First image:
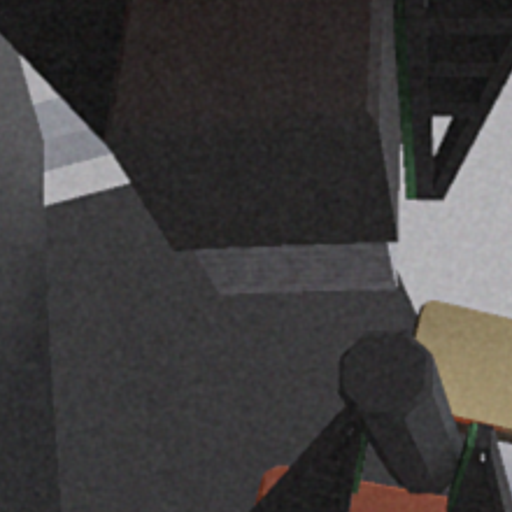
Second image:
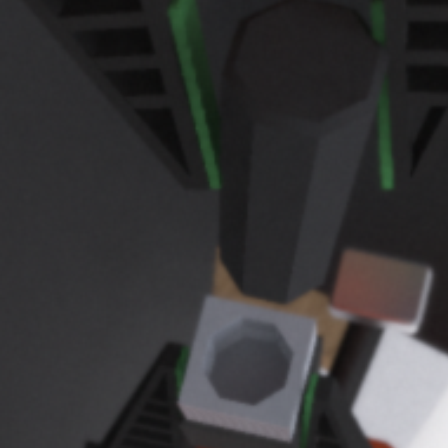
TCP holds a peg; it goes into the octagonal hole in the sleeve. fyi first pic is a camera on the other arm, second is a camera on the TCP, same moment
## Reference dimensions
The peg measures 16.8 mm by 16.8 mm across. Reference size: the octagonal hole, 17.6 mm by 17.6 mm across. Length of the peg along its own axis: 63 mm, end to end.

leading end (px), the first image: [384, 372]
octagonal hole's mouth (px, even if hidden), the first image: [311, 211]
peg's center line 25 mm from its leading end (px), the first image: [403, 412]
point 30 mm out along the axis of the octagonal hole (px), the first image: [338, 295]
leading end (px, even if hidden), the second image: [276, 254]
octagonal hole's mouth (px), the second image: [247, 360]
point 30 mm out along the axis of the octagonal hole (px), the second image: [239, 319]
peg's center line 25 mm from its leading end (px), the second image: [285, 194]
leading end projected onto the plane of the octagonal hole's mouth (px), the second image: [281, 337]
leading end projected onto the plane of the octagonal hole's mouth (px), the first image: [351, 252]
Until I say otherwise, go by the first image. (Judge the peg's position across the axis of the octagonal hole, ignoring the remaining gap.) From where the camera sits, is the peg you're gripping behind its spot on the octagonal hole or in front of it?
In front
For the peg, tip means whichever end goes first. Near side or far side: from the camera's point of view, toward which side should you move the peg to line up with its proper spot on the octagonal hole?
Far side
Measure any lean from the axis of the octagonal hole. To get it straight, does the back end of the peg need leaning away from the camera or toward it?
Away from the camera
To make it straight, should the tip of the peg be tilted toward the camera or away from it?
The tip should be tilted 2° toward the camera.
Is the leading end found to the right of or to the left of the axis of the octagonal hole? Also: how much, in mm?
right, 3.6 mm
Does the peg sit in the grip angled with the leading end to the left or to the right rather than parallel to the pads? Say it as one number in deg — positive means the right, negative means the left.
-12
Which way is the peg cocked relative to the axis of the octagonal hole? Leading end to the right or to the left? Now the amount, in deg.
left, 4°
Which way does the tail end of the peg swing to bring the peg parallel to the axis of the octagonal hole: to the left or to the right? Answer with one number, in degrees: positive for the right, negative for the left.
-4
